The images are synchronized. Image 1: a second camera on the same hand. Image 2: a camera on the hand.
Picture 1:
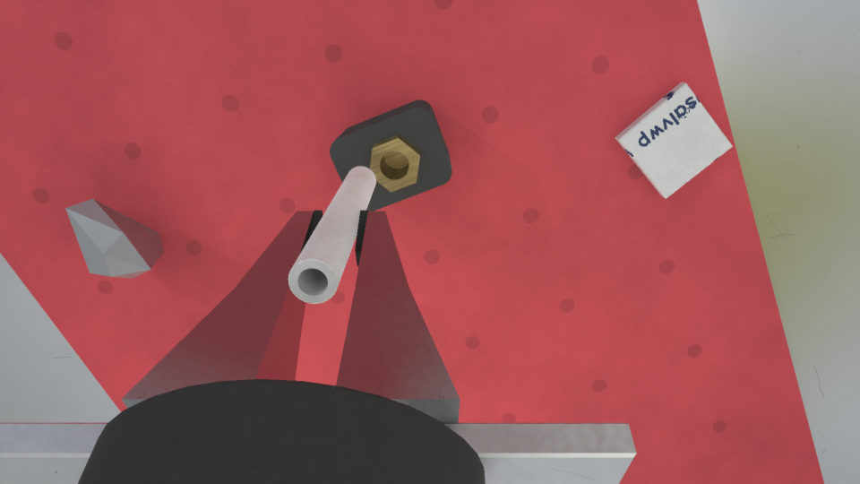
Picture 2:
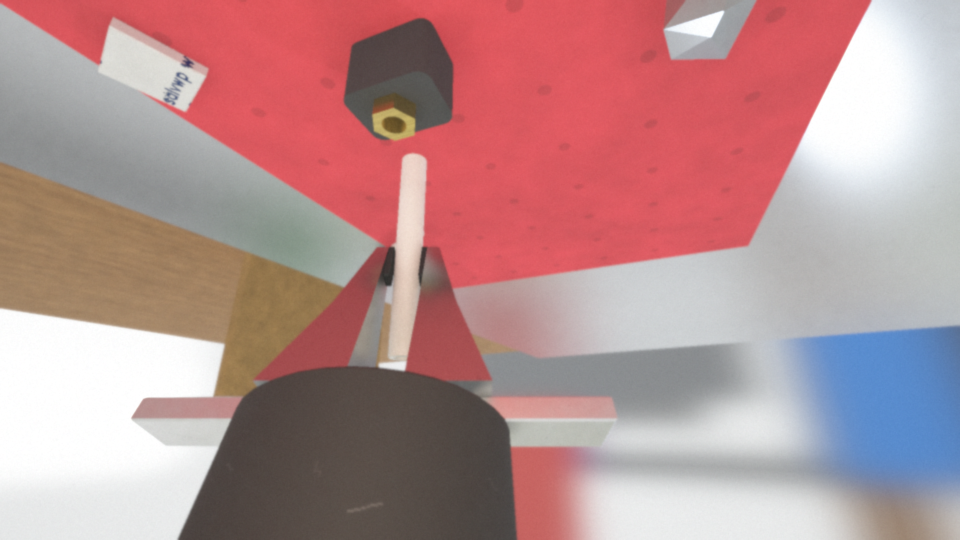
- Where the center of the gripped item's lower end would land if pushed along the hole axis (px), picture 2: (416,123)
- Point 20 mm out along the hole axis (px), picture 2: (390,166)

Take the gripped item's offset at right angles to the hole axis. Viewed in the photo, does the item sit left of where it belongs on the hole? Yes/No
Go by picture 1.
Yes

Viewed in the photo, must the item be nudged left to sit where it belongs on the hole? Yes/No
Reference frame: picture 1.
No

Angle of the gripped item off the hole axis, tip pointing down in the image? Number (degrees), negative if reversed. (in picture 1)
-1

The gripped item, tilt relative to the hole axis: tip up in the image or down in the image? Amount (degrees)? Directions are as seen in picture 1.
Up, 1 degree
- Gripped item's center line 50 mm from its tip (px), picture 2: (407,281)
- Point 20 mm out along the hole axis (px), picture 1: (390,178)
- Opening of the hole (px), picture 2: (394,125)
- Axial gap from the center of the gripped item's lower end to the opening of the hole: 18.4 mm
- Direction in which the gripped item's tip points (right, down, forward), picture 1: [0.01, -0.35, 0.93]
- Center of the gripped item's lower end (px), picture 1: (361,180)
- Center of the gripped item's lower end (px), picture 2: (414,161)
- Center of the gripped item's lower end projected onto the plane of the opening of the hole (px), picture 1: (367,168)
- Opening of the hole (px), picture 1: (394,165)
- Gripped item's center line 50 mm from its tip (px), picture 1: (335,234)

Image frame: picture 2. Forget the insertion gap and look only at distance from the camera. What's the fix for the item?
Move it away from the camera.

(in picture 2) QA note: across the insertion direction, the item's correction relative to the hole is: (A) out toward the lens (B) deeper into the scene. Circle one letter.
B
